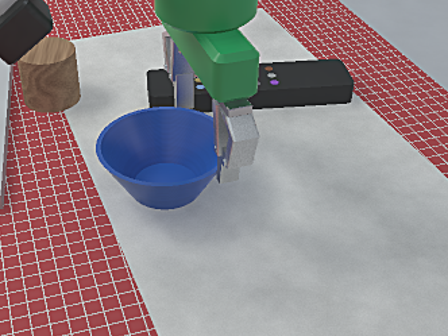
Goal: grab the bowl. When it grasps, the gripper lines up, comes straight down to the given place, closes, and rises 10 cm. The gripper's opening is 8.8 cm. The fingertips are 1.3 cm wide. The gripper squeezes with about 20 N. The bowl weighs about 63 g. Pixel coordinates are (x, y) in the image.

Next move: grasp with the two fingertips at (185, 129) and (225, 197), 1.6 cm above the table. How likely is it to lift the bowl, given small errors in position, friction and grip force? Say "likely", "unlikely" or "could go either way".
could go either way
